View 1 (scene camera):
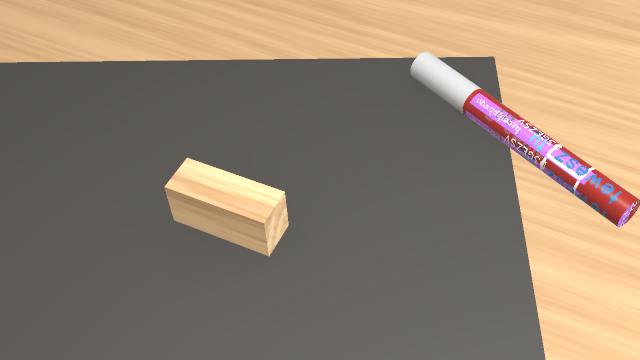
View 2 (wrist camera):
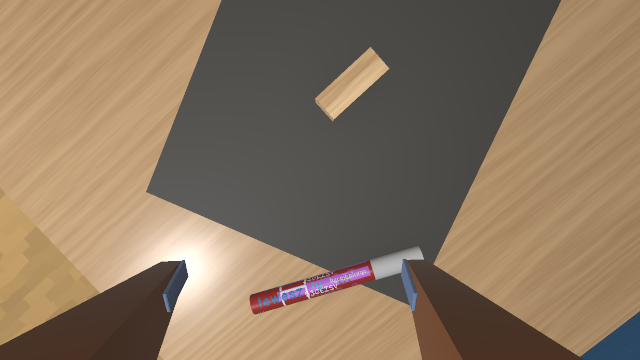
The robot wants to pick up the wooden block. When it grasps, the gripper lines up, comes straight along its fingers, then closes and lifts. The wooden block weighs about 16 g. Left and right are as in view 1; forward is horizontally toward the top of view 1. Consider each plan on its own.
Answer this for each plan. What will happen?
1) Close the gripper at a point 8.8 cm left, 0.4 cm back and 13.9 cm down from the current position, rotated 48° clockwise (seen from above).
The fingers miss it, and close on air.
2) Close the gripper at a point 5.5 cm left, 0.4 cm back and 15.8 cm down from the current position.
The fingers miss it, and close on air.
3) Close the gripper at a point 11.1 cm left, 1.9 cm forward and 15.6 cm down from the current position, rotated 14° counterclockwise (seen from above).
A finger hits the wooden block on the way in.
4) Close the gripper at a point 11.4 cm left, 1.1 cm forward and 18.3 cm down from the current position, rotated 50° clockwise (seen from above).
A finger hits the table on the way in.
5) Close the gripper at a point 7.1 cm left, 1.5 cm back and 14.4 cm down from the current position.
It slips out as the fingers close.
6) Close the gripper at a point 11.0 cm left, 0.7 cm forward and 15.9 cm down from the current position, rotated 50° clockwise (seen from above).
It's held firmly, and lifts cleanly.
